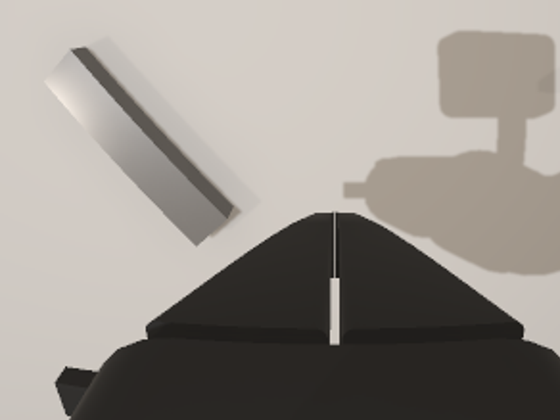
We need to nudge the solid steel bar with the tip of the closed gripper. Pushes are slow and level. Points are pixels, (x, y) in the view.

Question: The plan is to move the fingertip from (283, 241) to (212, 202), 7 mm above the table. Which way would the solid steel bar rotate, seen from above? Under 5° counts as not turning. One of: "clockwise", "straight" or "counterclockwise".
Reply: straight
